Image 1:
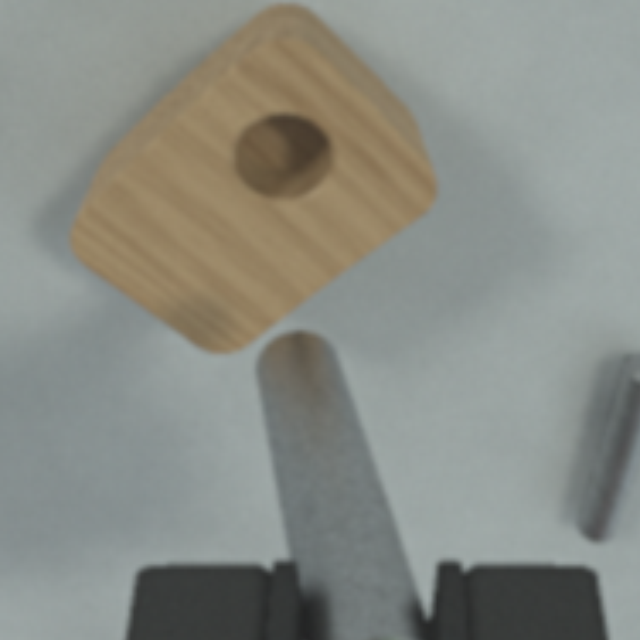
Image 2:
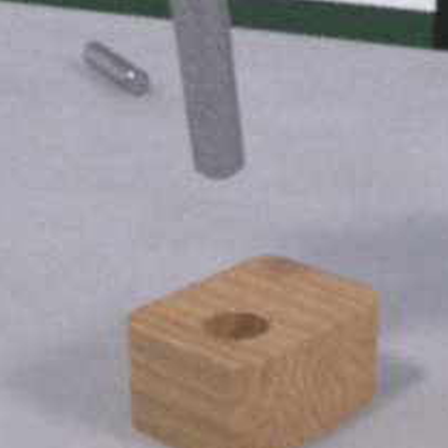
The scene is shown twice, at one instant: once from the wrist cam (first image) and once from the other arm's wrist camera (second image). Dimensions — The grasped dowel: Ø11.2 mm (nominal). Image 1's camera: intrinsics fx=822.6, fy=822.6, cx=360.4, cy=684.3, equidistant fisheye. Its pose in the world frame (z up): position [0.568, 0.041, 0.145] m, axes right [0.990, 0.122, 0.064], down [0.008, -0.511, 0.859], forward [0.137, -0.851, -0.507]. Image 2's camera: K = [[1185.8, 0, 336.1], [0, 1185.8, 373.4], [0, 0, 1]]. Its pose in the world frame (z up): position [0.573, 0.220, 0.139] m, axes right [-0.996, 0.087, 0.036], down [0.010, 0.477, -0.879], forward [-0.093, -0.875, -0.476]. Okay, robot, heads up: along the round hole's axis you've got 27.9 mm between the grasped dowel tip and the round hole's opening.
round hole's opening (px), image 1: (283, 159)
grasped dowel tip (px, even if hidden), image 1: (296, 362)
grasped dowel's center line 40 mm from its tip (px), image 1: (347, 559)
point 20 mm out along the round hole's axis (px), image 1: (281, 217)
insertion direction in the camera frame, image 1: [-0.06, -0.86, 0.51]
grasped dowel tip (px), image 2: (220, 170)
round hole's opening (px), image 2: (236, 323)
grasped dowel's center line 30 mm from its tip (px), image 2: (203, 36)
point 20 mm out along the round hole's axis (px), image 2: (236, 235)
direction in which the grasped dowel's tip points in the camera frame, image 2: [0.06, 0.79, 0.61]
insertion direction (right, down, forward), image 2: [-0.04, 0.88, 0.48]
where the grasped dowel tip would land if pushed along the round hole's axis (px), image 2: (221, 288)
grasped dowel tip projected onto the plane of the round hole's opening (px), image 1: (294, 260)
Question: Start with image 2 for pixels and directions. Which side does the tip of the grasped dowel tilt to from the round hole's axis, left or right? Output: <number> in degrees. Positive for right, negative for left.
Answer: 6.0
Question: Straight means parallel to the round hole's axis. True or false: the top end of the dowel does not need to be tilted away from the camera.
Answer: False
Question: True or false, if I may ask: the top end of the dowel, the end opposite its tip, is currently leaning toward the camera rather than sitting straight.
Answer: True
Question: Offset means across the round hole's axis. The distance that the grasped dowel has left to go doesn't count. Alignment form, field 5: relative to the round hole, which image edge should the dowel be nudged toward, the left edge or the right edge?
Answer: Right edge
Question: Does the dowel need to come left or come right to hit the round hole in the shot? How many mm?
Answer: Right, 3.2 mm
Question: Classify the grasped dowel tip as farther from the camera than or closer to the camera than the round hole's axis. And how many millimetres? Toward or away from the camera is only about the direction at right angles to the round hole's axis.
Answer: farther, 17.9 mm
